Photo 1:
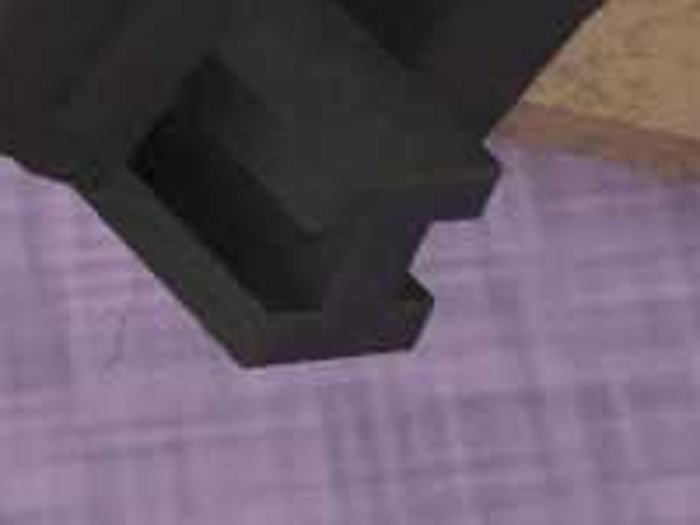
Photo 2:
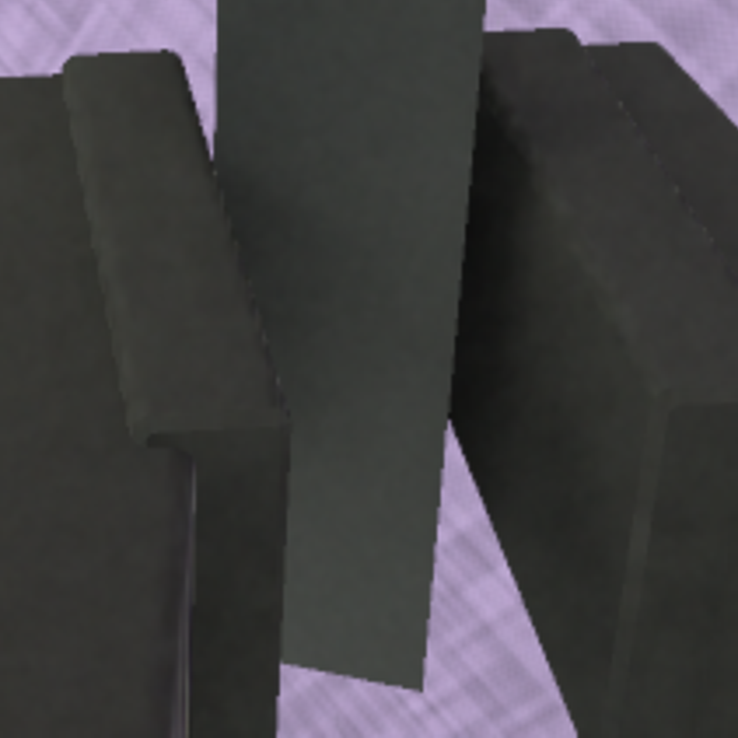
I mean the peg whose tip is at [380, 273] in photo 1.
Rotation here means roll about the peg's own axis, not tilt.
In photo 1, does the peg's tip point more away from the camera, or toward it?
Toward

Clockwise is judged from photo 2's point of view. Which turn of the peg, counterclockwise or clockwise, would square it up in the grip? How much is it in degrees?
Counterclockwise, 17 deg

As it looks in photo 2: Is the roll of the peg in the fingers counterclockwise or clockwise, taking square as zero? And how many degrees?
Clockwise, 17 deg
